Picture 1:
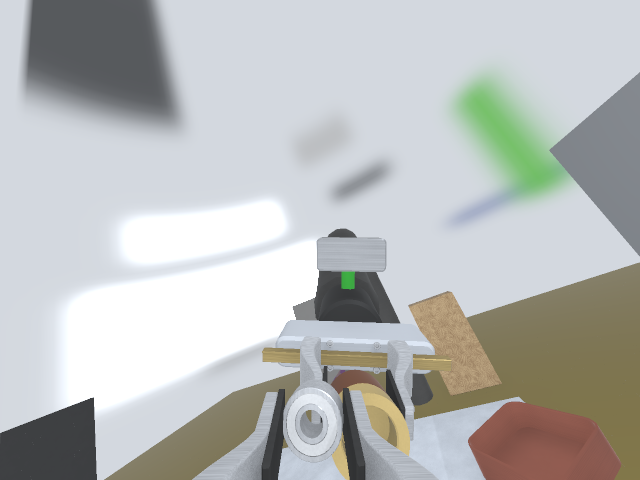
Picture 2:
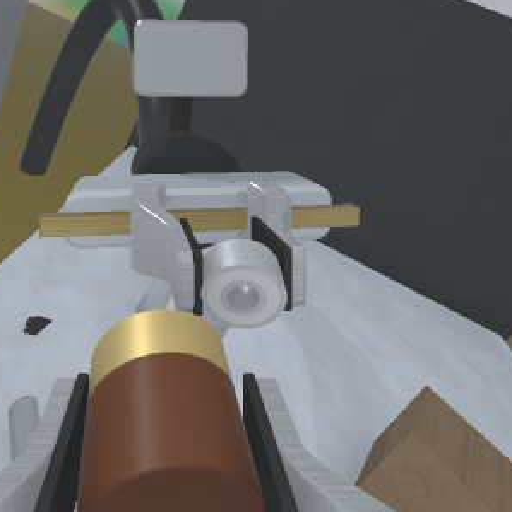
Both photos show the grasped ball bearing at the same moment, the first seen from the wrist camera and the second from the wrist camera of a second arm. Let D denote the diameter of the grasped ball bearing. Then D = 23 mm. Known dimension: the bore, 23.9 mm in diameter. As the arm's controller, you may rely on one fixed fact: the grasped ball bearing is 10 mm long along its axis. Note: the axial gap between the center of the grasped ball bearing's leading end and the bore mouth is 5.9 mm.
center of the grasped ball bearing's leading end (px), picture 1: (316, 411)
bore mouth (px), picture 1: (369, 439)
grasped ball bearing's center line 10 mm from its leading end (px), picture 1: (311, 423)
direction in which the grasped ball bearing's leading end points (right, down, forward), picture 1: [0.16, 0.30, 0.94]
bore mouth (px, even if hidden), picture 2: (158, 361)
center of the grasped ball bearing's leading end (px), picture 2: (243, 297)
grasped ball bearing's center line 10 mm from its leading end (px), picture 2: (239, 269)
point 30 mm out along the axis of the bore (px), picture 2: (151, 275)
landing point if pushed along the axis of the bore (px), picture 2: (250, 316)
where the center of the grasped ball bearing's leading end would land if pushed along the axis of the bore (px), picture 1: (315, 404)
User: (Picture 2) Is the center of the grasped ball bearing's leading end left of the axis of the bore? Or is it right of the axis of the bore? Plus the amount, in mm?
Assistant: right, 25 mm
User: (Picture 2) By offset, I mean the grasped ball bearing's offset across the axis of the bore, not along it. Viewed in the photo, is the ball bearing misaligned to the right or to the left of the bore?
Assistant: Right
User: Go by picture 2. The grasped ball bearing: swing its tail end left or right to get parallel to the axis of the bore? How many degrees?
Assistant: left, 11°
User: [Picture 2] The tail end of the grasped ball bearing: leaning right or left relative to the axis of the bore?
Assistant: right
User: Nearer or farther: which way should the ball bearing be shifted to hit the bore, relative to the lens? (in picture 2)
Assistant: Farther
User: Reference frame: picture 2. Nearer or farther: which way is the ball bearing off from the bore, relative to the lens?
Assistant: Nearer
